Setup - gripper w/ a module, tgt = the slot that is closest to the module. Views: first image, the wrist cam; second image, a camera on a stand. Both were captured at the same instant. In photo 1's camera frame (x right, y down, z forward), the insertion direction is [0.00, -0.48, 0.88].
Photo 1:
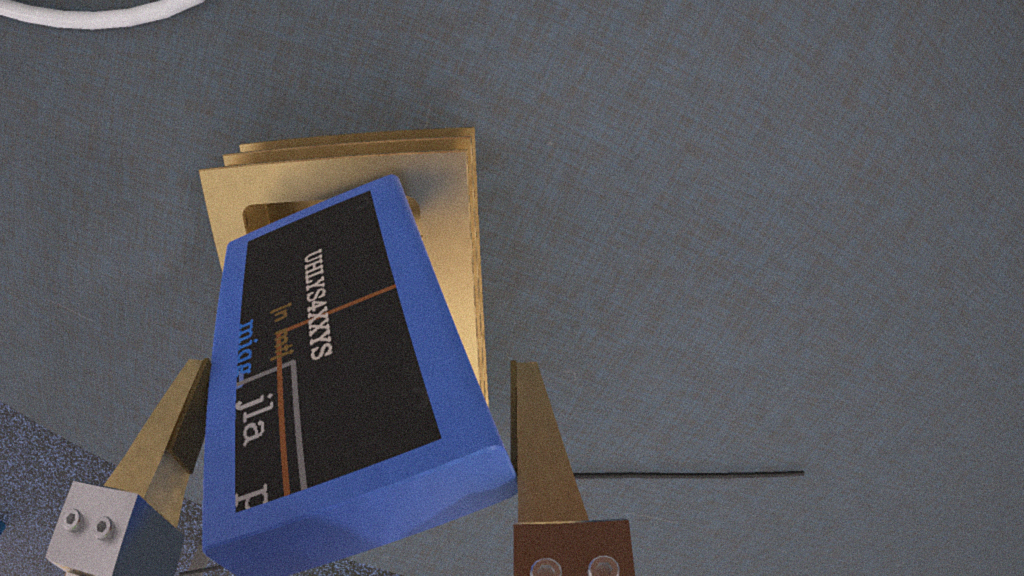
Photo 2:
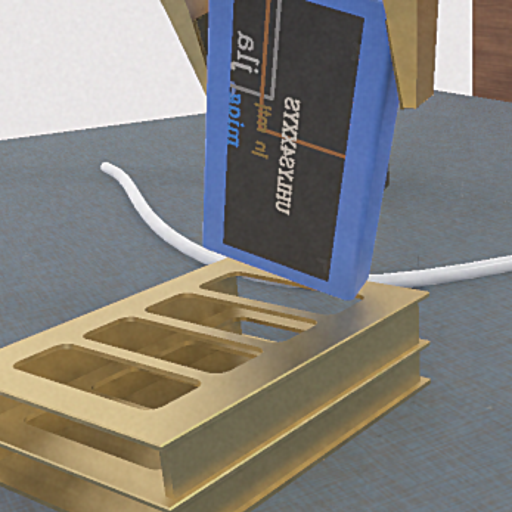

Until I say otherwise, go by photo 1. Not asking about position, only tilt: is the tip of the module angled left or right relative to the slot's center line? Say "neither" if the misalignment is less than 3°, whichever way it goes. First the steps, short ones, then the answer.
Tip at [318, 230]
50 mm back along its center line: [330, 347]
If it were straight, that would be at [249, 323]
The difference has a component of 69.3 px right
At about 4.25 px/mm, that's 69.3 / 4.25 = 16.3 mm
Its tail end leans asin(16.3 / 50) = 19° that way, so its tip points left
Answer: Left
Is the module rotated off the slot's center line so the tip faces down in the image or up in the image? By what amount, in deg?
9° up
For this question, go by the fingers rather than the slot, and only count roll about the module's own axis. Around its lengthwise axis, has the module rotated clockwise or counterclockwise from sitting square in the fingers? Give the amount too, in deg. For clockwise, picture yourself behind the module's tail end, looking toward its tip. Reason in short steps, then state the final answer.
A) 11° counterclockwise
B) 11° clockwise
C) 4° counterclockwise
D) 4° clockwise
Across its tip, its midline runs from [238, 265] to [404, 196]
Square in the fingers, that would run from [231, 250] to [408, 211]
So it's rolled about 11° counterclockwise
Answer: A
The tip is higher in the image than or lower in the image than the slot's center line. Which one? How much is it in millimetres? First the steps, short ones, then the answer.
Tip at [318, 230], slot at [329, 231]
Gap along the axis ≈ 9.0 mm
Pushed straight in, it lands at [328, 219]
Its miss has a component of 12.3 px up in the image
Scale that way ≈ 3.11 px/mm
Offset = 12.3 / 3.11 = 4.0 mm
Answer: 4.0 mm higher
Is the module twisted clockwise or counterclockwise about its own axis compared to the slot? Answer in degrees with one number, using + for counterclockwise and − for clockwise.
+13
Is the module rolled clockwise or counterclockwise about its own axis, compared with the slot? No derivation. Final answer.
Counterclockwise
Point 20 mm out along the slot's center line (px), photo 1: [308, 259]
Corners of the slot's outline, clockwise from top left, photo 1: [240, 205], [418, 195], [424, 258], [253, 264]
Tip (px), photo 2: [285, 261]
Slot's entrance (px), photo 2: [279, 291]
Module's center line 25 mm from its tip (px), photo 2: [291, 196]
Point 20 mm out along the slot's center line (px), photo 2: [274, 231]
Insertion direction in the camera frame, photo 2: [0.05, 0.92, 0.39]
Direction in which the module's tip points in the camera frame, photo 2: [-0.12, 0.74, 0.66]
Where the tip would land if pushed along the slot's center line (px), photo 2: [287, 288]
